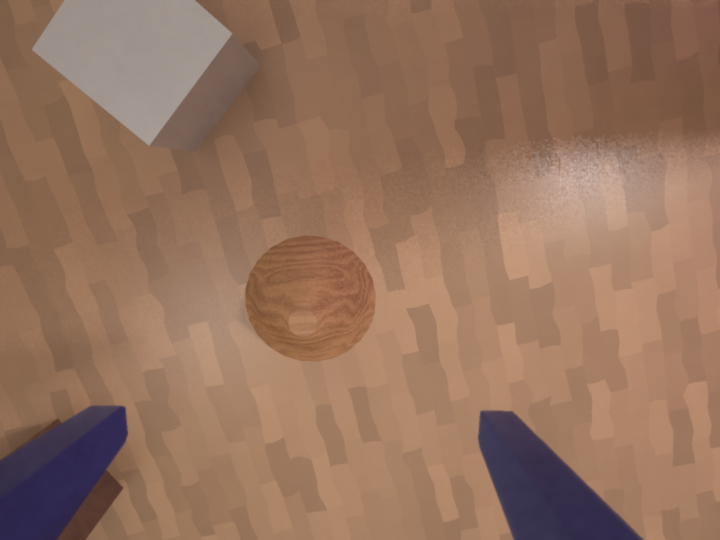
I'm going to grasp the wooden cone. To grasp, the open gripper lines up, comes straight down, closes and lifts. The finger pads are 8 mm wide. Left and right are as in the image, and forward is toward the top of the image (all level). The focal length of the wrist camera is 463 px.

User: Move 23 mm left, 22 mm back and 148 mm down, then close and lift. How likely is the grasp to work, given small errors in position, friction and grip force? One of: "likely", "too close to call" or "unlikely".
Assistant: too close to call

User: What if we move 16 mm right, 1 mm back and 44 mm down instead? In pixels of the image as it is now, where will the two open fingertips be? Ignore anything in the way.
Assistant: (250, 348) and (494, 352)

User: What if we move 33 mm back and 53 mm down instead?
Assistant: (212, 427) and (433, 430)

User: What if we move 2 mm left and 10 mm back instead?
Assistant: (120, 461) and (466, 465)

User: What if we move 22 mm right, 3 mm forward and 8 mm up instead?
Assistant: (220, 427) and (602, 431)
